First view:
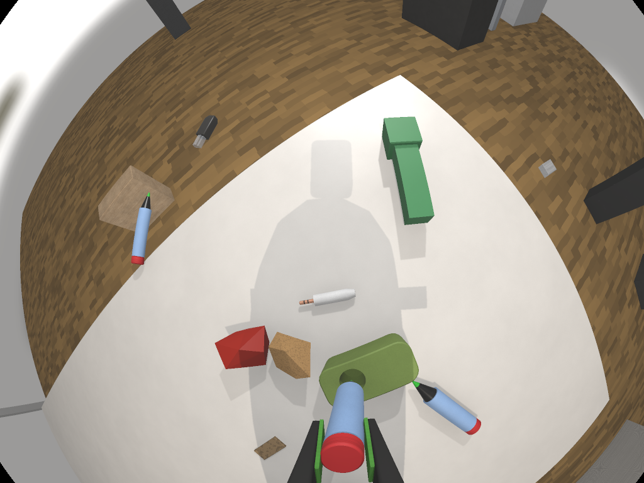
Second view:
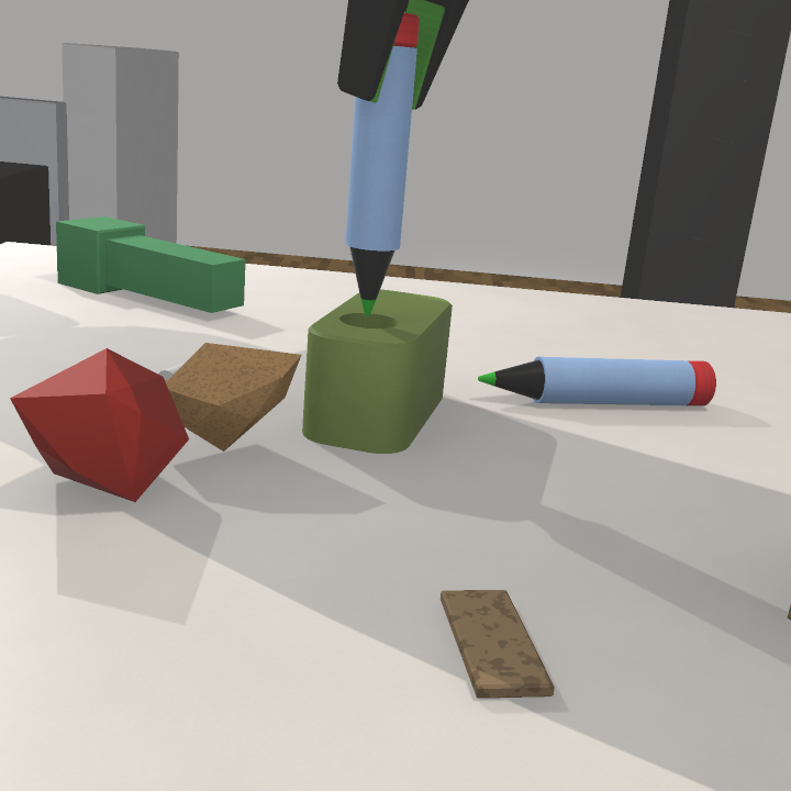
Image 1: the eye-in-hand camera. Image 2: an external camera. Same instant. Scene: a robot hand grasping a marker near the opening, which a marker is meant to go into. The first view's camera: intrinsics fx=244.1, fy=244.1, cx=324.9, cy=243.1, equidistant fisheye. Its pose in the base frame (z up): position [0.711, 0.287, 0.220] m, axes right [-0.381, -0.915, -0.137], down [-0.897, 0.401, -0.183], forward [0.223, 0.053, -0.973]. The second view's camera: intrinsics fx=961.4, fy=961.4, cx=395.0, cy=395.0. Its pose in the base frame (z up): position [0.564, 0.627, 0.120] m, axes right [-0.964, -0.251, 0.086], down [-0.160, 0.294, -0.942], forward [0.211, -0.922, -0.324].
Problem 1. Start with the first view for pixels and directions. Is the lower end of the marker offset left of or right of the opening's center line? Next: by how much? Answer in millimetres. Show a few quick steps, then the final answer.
Leading end at (351, 381), opening at (352, 380)
Gap along the axis ≈ 1.9 mm
Pushed straight in, it lands at (351, 380)
Its miss has a component of 1.1 px left
Scale that way ≈ 1.31 px/mm
Offset = 1.1 / 1.31 = 0.8 mm
Final answer: 0.8 mm left
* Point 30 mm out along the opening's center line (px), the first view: (351, 396)
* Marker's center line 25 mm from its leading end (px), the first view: (349, 394)
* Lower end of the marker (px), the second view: (367, 315)
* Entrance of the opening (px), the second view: (369, 320)
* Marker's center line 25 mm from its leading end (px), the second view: (372, 242)
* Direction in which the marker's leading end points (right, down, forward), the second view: [-0.08, 0.94, 0.32]
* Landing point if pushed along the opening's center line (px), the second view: (366, 320)
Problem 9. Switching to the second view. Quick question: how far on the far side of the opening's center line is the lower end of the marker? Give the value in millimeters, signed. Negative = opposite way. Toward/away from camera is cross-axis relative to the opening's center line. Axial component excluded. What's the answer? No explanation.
-0.5
